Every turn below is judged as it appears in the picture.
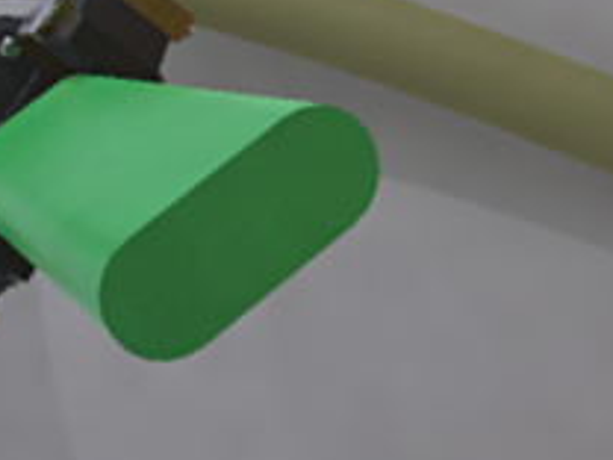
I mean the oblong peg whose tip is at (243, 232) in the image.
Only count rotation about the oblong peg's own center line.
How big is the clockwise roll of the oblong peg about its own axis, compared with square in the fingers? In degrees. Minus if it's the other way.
+19
